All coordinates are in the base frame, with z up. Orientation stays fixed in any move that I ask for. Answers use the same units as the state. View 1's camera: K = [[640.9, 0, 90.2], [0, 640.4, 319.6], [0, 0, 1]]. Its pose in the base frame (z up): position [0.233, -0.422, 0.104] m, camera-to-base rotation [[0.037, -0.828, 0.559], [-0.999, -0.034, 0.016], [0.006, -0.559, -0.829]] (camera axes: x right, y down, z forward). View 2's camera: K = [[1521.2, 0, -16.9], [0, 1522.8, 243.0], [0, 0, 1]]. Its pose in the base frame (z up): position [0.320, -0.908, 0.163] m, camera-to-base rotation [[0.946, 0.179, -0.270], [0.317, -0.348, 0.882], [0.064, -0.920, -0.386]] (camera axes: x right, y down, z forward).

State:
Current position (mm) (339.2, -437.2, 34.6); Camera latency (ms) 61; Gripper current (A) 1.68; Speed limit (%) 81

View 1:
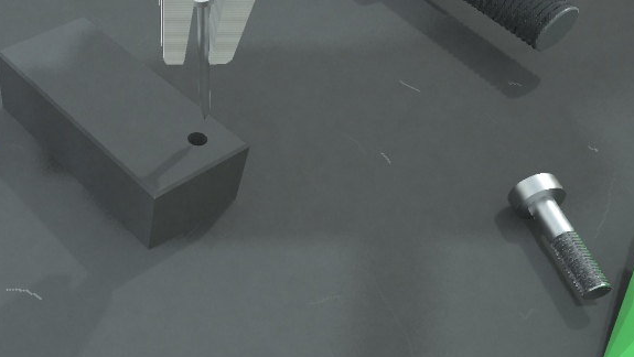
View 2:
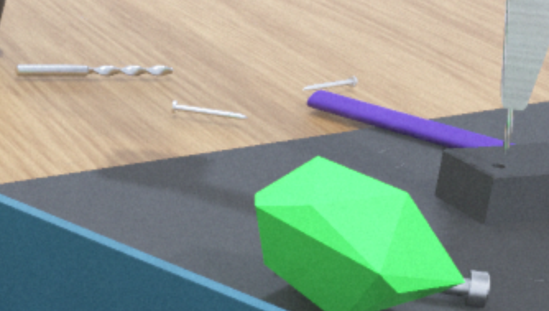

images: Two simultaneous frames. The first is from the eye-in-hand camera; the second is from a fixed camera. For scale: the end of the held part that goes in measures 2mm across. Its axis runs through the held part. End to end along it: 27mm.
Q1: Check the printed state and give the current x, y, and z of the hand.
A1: (339.2, -437.2, 34.6)

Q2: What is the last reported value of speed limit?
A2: 81%
